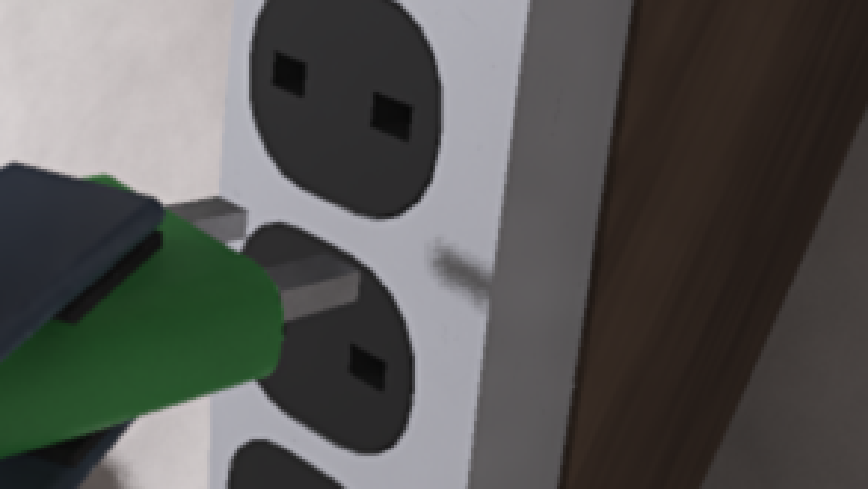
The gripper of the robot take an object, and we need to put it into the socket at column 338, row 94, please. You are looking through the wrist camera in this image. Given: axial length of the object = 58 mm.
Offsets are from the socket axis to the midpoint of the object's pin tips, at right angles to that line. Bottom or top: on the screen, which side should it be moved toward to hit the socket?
top
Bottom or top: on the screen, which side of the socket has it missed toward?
bottom
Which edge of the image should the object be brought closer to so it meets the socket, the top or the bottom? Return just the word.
top
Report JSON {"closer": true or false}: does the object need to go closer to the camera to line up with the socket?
{"closer": false}
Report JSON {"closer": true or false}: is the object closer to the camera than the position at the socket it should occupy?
{"closer": true}
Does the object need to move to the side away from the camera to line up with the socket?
Yes
